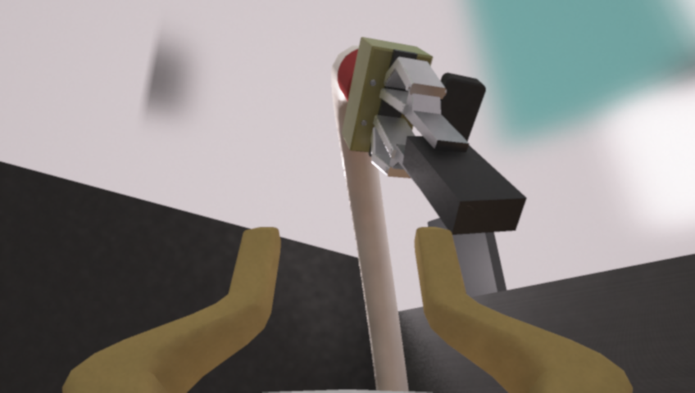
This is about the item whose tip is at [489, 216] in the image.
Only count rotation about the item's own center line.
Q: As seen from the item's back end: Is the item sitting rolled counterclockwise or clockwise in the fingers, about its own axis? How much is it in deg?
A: Clockwise, 7 deg
